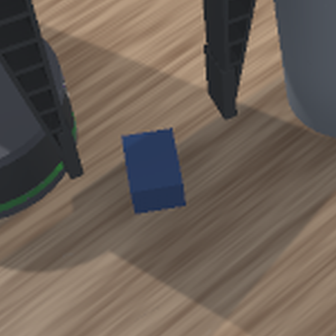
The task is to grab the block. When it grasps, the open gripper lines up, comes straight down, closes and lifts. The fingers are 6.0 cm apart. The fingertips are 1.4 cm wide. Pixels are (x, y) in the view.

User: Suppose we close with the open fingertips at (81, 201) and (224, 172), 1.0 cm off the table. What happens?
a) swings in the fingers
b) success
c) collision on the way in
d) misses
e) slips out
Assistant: b
